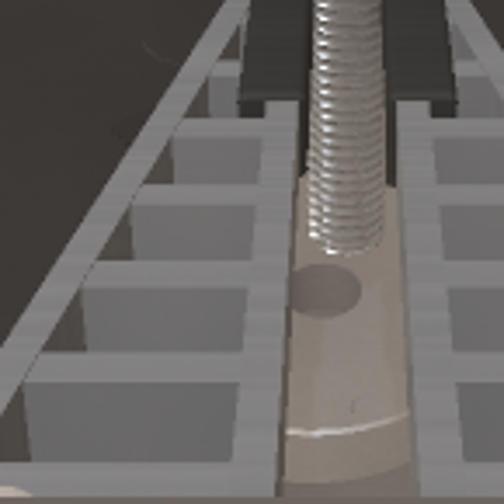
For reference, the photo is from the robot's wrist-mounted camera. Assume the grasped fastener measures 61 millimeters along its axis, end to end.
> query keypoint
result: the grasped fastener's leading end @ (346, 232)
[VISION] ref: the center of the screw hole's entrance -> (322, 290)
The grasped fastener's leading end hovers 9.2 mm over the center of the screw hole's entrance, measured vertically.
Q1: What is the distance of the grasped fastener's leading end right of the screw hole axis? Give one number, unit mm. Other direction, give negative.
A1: 3

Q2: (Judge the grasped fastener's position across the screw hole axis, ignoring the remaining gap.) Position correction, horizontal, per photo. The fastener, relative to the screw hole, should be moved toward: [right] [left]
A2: Left

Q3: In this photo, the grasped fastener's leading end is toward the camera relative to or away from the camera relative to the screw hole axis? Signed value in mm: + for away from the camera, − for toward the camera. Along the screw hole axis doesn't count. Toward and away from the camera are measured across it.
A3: 0

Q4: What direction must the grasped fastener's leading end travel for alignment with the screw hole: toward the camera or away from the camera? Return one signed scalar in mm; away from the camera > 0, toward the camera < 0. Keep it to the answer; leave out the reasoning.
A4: 0

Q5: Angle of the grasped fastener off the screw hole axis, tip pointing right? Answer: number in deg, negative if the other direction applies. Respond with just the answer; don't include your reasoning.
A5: 0
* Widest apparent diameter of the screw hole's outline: 79 px
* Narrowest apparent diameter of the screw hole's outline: 55 px
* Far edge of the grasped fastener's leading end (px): (346, 208)
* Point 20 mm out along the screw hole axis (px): (321, 162)
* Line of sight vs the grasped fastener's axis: 51°
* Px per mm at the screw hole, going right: 7.7
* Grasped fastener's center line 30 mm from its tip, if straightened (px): (346, 29)
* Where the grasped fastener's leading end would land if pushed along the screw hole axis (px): (346, 290)
